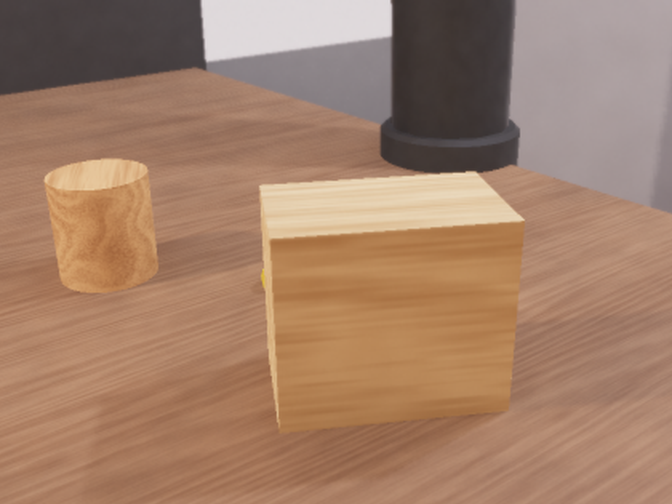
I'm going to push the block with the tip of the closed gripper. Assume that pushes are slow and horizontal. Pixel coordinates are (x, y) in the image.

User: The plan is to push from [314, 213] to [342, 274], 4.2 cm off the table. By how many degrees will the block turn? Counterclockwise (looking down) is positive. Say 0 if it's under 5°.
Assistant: 37
